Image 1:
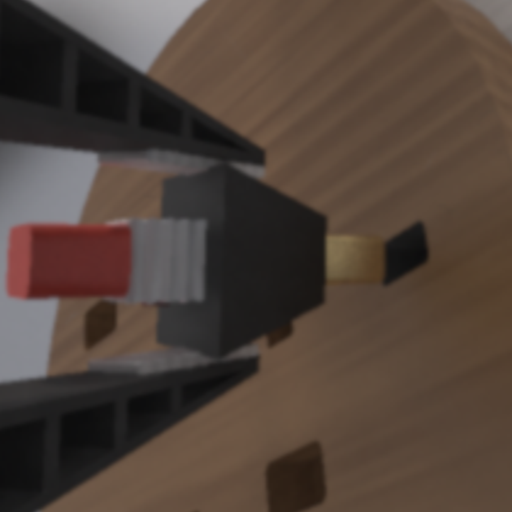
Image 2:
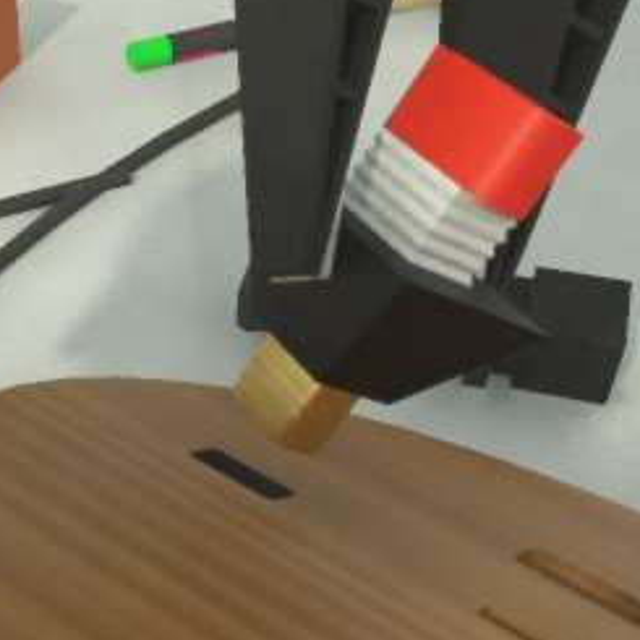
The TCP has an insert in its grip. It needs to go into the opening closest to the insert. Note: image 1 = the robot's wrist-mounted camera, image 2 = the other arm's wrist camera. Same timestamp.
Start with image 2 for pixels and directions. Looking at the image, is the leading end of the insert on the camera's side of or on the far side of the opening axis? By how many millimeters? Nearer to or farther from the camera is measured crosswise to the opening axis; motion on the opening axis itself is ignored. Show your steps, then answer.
Image 2: leading end at (272, 422), opening at (242, 473)
Image 1: leading end at (366, 259), opening at (402, 253)
Let g be the gap along the axis, d the offset away from image 2's camera, and s the offset to the right in image 2
s ≈ 1.0 mm
In image 2 it looks 7.4 mm out along the axis: 0.96 g + 0.29 d = 7.4
In image 1 it looks 5.5 mm out along the axis: 0.79 g - 0.47 d + 0.4 s = 5.5
Solving: g = 7.3 mm, d = 1.4 mm
Answer: 1.4 mm to the far side
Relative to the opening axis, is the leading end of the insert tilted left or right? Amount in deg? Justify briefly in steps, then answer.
Leading end at (272, 422)
30 mm back along its center line: (414, 222)
If it were straight, that would be at (367, 198)
The difference has a component of 51.9 px right
At about 8.6 px/mm, that's 51.9 / 8.6 = 6.0 mm
Its rear end leans asin(6.0 / 30) = 12° that way, so its leading end points left
Answer: 12° left
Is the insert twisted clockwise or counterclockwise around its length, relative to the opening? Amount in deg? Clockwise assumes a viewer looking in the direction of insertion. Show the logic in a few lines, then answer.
Across its leading end, its midline runs from (248, 394) to (297, 452)
Matched to the opening, that would run from (237, 393) to (308, 453)
So it's rolled about 23° clockwise
Answer: 23° clockwise
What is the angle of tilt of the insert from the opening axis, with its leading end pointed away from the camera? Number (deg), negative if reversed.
4
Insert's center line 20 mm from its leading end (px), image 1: (241, 260)
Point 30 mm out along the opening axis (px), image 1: (237, 232)
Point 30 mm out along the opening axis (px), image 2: (334, 253)
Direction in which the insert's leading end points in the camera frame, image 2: [-0.47, 0.77, 0.42]
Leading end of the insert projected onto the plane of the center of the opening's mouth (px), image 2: (250, 473)
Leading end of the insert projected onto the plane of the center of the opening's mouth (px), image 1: (402, 263)
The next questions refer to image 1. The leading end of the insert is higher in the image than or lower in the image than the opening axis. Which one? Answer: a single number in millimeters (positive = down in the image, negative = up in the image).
1.7
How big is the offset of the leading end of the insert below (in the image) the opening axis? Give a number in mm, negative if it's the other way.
1.7
